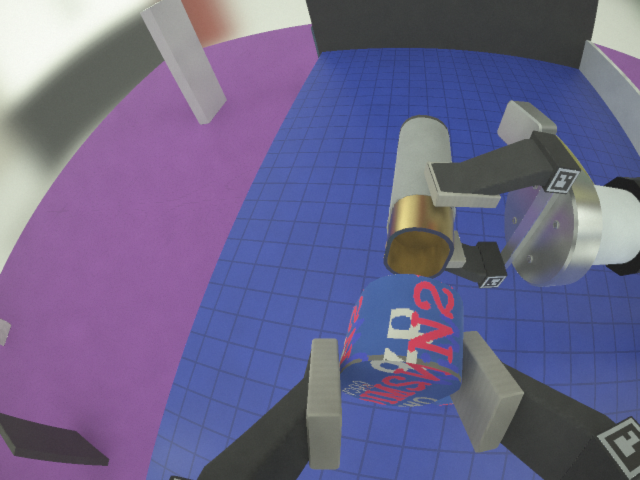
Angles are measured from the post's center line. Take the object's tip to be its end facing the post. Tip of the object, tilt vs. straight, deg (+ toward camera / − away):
-5.8°

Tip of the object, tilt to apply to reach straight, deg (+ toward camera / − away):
5.8°

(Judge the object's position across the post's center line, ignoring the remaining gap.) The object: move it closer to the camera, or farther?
Farther

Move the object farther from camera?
Yes

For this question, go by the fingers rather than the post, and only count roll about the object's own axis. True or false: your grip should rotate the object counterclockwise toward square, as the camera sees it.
True

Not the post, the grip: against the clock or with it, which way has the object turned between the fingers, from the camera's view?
with

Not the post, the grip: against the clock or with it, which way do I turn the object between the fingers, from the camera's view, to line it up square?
against

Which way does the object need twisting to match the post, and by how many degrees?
Counterclockwise, 11.1°

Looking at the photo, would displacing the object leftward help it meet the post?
No

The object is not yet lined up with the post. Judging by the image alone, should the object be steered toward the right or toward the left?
Toward the right
